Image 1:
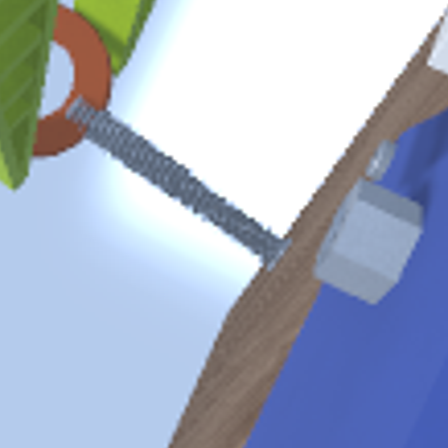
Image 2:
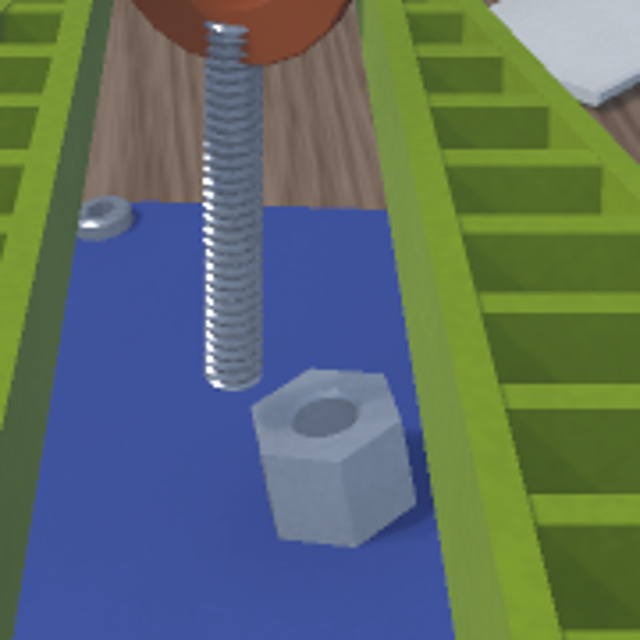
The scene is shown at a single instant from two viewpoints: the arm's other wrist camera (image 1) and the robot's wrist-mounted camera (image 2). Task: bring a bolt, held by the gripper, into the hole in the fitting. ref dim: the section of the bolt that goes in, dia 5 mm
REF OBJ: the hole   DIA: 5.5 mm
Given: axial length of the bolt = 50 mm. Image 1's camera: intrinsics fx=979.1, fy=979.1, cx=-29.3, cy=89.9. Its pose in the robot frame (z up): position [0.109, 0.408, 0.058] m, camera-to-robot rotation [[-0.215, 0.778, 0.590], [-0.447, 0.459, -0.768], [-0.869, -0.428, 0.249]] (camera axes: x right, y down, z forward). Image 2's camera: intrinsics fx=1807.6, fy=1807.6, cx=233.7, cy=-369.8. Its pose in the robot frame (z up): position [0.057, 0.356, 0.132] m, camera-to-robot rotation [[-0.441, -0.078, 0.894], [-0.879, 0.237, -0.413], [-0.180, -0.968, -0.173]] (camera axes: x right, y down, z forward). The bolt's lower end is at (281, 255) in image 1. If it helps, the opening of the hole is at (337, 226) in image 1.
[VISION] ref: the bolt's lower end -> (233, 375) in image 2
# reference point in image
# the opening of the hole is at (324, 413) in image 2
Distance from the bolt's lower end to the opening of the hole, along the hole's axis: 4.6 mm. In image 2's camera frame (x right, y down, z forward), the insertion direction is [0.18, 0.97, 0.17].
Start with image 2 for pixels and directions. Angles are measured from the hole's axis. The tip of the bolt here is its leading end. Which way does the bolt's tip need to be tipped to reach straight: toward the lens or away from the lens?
Toward the lens, by 2°.
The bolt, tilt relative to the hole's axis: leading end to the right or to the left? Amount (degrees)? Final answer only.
10° left
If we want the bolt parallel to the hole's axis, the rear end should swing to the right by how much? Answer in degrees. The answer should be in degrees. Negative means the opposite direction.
-10
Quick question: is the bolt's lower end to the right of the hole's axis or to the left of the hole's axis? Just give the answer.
left
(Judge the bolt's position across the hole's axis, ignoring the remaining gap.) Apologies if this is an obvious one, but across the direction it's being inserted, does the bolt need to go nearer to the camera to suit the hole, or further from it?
nearer
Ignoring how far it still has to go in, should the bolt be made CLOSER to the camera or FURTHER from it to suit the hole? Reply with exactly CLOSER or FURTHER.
CLOSER
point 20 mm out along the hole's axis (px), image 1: (188, 154)
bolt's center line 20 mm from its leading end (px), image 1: (147, 160)
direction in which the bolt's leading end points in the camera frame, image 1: [0.77, 0.56, -0.31]
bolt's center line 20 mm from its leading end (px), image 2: (233, 153)
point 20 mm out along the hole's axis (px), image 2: (282, 195)
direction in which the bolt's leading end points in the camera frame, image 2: [0.00, 0.98, 0.19]
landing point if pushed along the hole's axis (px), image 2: (243, 424)
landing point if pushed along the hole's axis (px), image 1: (317, 273)
